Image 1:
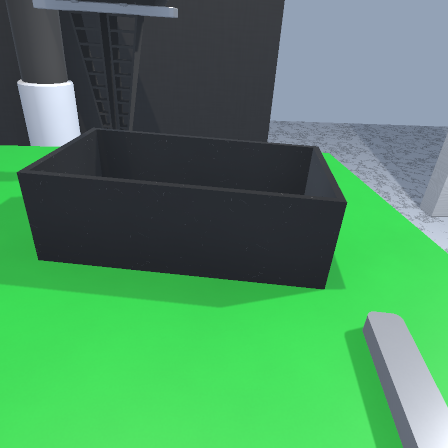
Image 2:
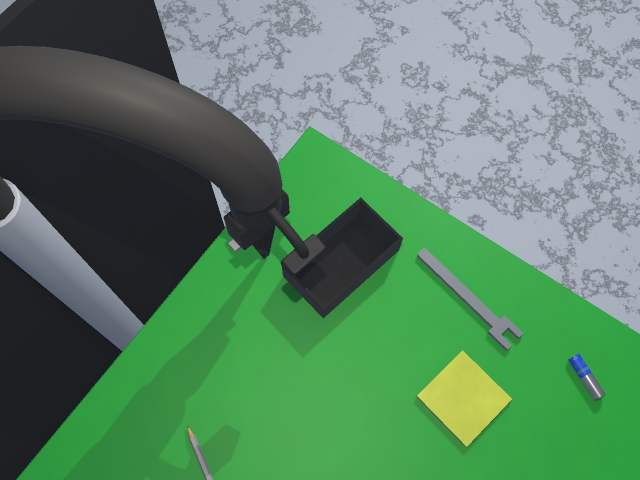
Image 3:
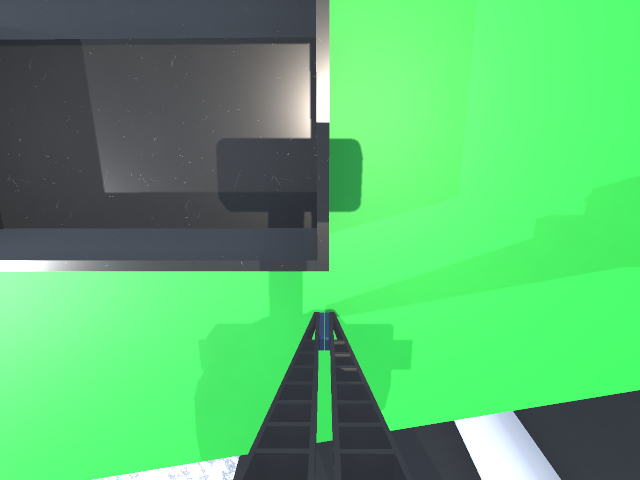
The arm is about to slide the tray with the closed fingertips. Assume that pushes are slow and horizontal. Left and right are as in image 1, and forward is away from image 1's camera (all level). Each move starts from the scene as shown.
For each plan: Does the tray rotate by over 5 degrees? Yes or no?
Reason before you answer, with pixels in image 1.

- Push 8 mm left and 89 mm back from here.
Center of mass: (192, 206)
Path: (121, 170) to (74, 217)
Looking along the push, its line passes 78 mm right of the center of mass.
Pushing on the right turns it counterclockwise.
Answer: Yes

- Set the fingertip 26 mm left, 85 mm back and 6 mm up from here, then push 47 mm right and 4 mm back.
Center of mass: (192, 206)
Path: (47, 204) to (118, 211)
The line of the push goes through the center of mass.
That leaves almost no lever to turn it.
Answer: No

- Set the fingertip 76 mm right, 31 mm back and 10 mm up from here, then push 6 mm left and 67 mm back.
Center of mass: (192, 206)
Path: (205, 177) to (191, 216)
The line of the push goes through the center of mass.
That leaves almost no lever to turn it.
Answer: No
